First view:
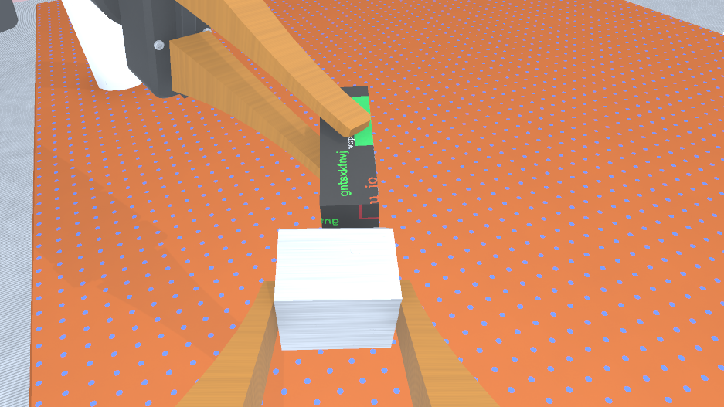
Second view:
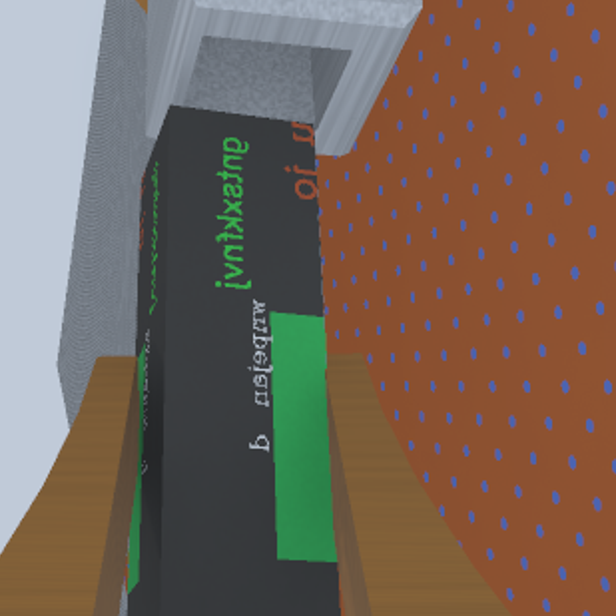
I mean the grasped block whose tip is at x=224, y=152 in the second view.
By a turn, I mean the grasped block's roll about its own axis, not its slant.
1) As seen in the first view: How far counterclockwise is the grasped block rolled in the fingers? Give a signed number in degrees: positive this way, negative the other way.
15
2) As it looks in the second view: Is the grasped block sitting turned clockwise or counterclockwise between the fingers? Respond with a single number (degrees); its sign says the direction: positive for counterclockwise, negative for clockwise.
-15
